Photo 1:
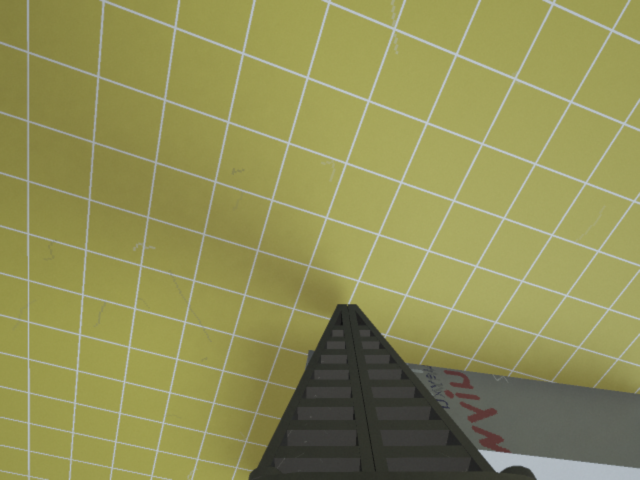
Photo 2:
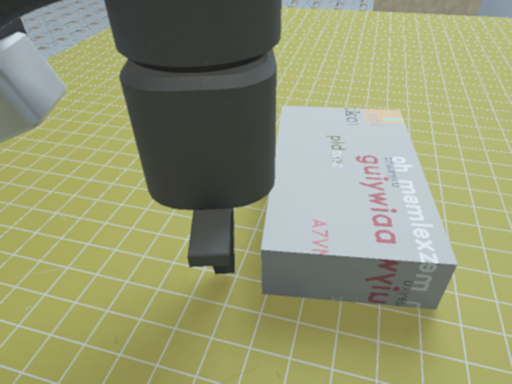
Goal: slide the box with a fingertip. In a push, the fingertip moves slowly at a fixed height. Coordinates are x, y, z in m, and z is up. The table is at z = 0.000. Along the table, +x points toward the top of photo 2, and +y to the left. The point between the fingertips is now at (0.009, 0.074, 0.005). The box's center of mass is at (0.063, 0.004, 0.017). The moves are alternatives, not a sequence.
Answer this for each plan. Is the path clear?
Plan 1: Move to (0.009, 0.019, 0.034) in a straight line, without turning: No
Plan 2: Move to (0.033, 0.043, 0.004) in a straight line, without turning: No
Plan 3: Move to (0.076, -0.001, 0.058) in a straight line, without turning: No
